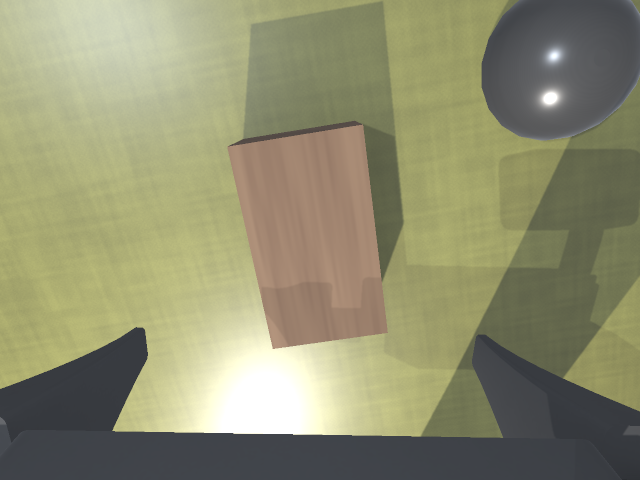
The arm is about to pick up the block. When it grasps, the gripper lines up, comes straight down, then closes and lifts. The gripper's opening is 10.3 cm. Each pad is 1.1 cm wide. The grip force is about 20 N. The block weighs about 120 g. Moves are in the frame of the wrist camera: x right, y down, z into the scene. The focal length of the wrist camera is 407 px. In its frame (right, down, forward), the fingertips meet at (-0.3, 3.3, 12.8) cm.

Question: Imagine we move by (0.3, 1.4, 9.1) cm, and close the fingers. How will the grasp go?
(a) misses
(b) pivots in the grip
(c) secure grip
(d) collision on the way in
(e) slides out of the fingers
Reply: e

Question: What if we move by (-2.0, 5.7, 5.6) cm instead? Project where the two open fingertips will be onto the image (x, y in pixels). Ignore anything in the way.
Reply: (154, 436) and (382, 440)

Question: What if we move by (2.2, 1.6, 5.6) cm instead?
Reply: (248, 347) and (476, 351)
